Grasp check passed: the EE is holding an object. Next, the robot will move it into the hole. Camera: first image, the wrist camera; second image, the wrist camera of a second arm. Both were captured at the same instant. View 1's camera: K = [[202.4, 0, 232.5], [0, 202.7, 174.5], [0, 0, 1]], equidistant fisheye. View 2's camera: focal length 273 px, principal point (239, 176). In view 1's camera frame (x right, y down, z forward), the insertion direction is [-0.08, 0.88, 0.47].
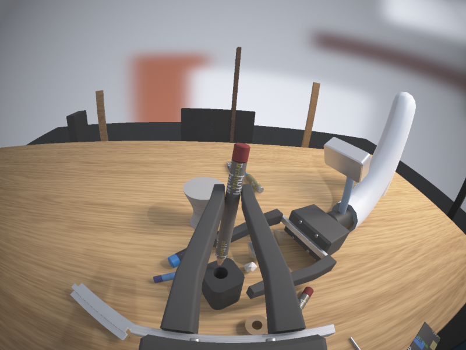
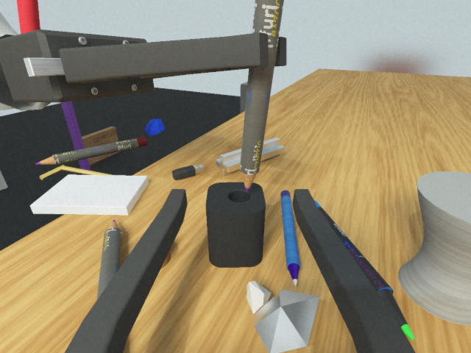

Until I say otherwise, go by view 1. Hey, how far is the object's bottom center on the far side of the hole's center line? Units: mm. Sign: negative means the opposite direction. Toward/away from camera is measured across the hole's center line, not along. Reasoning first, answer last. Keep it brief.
View 1: bottom at (218, 267), hole at (220, 272)
View 2: bottom at (247, 191), hole at (239, 195)
Let g be the gap along the axis, d the offset away from view 1's camera, and s the offset to the right in view 1
s ≈ -2.1 mm
In view 1 it looks 6.2 mm out along the axis: 0.56 g + 0.83 d + 0.01 s = 6.2
In view 2 it looks 2.8 mm out along the axis: 0.85 g - 0.27 d - 0.46 s = 2.8
Solving: g = 3.7 mm, d = 5.0 mm
Final answer: 5.0

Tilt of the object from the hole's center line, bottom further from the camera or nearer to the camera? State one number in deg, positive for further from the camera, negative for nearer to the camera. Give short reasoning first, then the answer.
Bottom at (218, 267)
50 mm back along its center line: (225, 232)
If it were straight, that would be at (220, 236)
The difference has a component of 4.8 px further from the camera
At about 0.73 px/mm, that's 4.8 / 0.73 = 6.6 mm
Its back end leans asin(6.6 / 50) = 8° that way, so its bottom points nearer to the camera
Final answer: -8

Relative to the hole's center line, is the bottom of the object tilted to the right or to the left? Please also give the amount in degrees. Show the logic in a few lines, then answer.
Bottom at (218, 267)
50 mm back along its center line: (225, 232)
If it were straight, that would be at (220, 236)
The difference has a component of 4.7 px to the right
At about 1.04 px/mm, that's 4.7 / 1.04 = 4.5 mm
Its back end leans asin(4.5 / 50) = 5° that way, so its bottom points to the left
Final answer: Left, 5°
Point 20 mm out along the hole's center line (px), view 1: (221, 262)
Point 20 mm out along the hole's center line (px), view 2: (239, 170)
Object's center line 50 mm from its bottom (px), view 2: (254, 127)
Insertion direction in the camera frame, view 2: [-0.01, 0.88, 0.47]
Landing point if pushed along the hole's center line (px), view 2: (246, 196)
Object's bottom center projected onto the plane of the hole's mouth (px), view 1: (218, 268)

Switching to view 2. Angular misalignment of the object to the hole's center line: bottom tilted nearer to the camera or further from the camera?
Further
